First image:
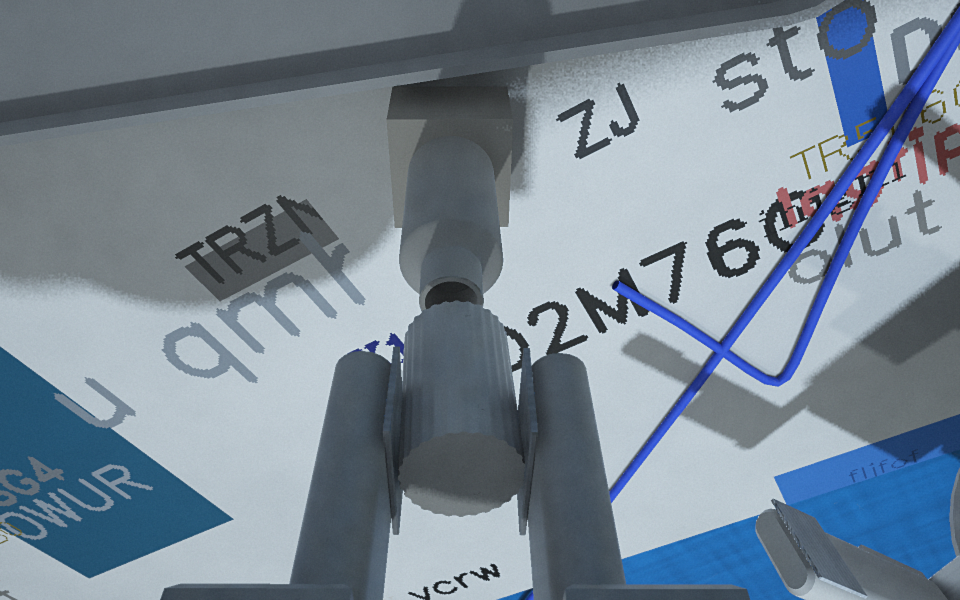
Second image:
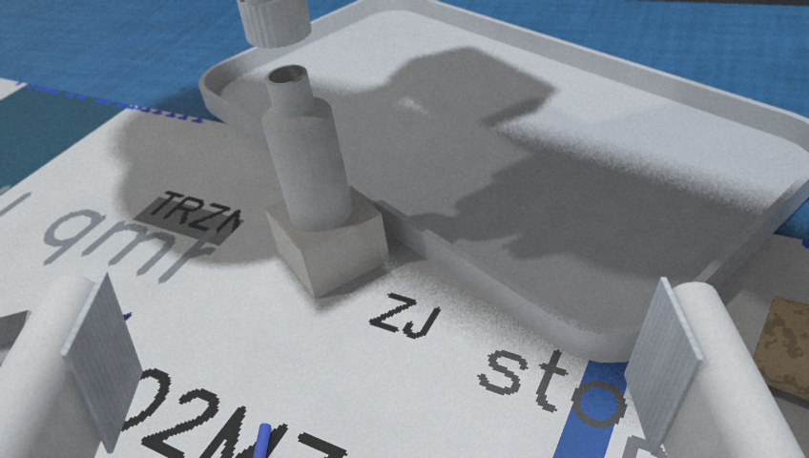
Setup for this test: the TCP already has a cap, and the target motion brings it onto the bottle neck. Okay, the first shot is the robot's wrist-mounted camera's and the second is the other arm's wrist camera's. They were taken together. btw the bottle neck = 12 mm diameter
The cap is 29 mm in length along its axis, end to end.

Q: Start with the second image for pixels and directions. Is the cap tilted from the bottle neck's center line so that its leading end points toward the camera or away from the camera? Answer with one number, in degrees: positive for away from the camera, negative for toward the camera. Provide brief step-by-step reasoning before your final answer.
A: If it were straight, the cap would be seen about 68° from end-on
It's seen about 67° from end-on
Its tail end leans 68 - 67 = 1° toward the camera, so its leading end points away from the camera
Answer: +1

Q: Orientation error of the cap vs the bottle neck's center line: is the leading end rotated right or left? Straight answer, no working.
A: left

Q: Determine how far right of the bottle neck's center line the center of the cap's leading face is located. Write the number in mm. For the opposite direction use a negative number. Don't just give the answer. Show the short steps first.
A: Leading end at (279, 33), bottle neck at (285, 74)
Gap along the axis ≈ 12.0 mm
Pushed straight on, it lands at (289, 74)
Its miss has a component of 3.7 px right
Scale that way ≈ 3.59 px/mm
Offset = 3.7 / 3.59 = 1.0 mm
Answer: +1.0

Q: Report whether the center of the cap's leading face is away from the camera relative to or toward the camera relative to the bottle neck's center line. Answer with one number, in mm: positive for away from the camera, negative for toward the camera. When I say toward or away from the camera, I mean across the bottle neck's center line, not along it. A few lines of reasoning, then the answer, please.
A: The second image: leading end at (279, 33), bottle neck at (285, 74)
The first image: leading end at (455, 342), bottle neck at (451, 302)
Let g be the gap along the axis, d the offset away from the second image's camera, and s the offset to the right in the second image
s ≈ 1.0 mm
In the second image it looks 10.6 mm out along the axis: 0.9 g + 0.43 d = 10.6
In the first image it looks 0.7 mm across the axis (right is positive): -0.95 d + 0.31 s = 0.7
Solving: g = 12.0 mm, d = -0.4 mm
Answer: -0.4

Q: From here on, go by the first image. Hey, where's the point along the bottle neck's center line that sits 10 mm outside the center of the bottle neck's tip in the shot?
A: (451, 338)

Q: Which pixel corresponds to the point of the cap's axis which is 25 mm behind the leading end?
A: (461, 455)

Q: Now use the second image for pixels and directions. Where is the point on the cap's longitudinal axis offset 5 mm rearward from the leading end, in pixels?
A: (275, 15)

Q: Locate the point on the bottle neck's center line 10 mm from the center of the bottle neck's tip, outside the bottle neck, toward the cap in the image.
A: (277, 40)

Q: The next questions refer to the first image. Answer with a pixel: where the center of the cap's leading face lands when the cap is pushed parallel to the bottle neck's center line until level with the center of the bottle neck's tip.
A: (455, 299)

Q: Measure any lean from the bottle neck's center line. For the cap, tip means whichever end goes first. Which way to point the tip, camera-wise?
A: Toward the camera.
